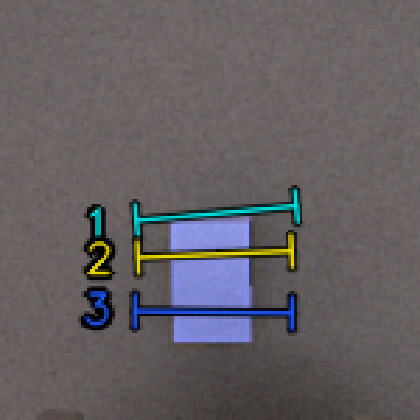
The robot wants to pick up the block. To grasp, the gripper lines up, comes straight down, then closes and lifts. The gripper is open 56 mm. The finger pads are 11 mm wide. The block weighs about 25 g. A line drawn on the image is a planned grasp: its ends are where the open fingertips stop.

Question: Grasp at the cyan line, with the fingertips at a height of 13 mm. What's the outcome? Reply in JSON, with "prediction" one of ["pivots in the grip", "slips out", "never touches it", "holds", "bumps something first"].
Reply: {"prediction": "holds"}
